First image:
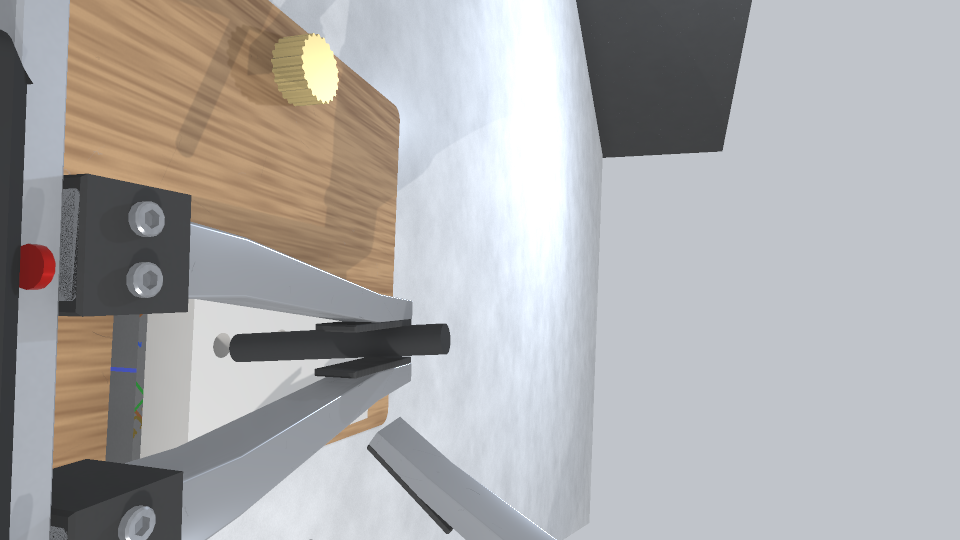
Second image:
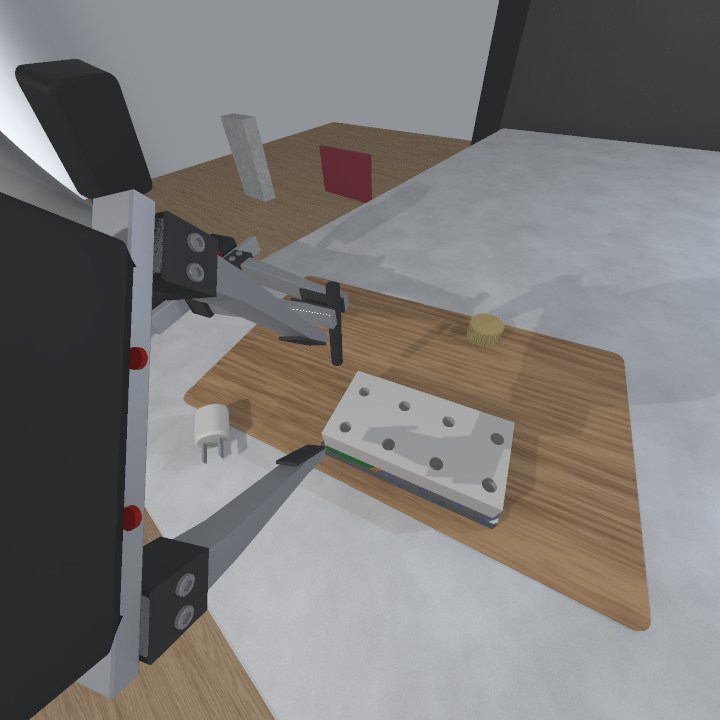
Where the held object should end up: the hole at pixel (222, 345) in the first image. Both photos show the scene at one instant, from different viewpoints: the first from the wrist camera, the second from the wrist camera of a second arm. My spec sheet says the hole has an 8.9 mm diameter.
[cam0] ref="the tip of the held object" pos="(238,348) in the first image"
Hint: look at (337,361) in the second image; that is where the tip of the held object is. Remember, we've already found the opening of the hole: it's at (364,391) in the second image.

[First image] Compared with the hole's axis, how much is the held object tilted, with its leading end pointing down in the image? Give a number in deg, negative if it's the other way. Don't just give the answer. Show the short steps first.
Leading end at (238,348)
50 mm back along its center line: (389,341)
If it were straight, that would be at (386,355)
The difference has a component of 14.3 px up in the image
At about 3.57 px/mm, that's 14.3 / 3.57 = 4.0 mm
Its tail end leans asin(4.0 / 50) = 5° that way, so its leading end points down in the image
=> +5
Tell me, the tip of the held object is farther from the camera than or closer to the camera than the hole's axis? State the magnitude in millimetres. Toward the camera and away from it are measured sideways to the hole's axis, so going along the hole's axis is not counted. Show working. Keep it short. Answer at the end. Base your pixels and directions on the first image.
The first image: leading end at (238,348), hole at (222,345)
The second image: leading end at (337,361), hole at (364,391)
Let g be the gap along the axis, d the offset away from the first image's camera, and s the offset downward in the first image
s ≈ 0.6 mm
In the first image it looks 4.7 mm out along the axis: 0.76 g + 0.65 d = 4.7
In the second image it looks 24.1 mm out along the axis: 0.56 g - 0.45 d - 0.69 s = 24.1
Solving: g = 25.6 mm, d = -22.7 mm
=> Closer, 22.7 mm
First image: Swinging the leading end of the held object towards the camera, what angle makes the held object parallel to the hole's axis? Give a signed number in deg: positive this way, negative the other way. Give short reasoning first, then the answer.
If it were straight, the held object would be seen about 51° from end-on
It's seen about 53° from end-on
Its tail end leans 53 - 51 = 2° farther from the camera, so its leading end points closer to the camera
=> -2
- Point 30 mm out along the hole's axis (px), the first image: (294,348)
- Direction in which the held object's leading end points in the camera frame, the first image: [-0.96, 0.07, 0.25]
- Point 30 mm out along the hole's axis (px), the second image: (362,368)
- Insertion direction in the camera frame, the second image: [0.05, 0.65, 0.76]
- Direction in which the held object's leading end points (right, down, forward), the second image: [-0.02, 0.69, 0.72]
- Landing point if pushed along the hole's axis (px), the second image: (340,381)
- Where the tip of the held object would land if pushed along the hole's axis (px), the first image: (172,344)
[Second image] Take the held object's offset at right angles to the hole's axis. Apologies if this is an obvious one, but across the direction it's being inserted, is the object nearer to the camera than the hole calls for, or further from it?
further
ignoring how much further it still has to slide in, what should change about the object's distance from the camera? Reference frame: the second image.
make it closer
